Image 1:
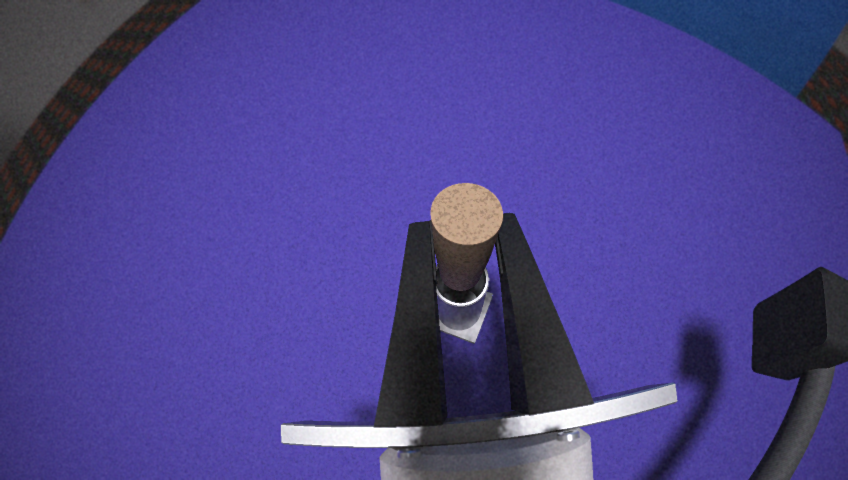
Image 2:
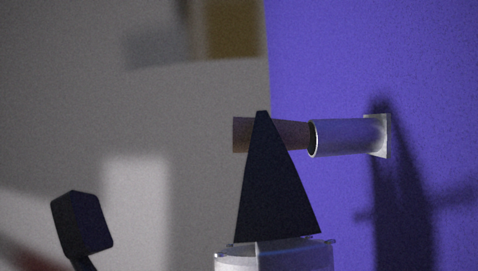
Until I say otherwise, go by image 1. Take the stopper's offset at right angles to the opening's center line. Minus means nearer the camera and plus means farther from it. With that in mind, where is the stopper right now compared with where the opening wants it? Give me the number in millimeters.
+1.9 mm
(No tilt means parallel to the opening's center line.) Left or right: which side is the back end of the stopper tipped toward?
Right
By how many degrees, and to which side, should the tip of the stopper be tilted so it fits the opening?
2° to the right
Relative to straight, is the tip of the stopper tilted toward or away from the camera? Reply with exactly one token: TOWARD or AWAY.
TOWARD
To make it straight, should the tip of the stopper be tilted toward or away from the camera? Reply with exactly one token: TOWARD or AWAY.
AWAY
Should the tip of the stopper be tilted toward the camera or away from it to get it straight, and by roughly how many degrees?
Away from the camera, 3°
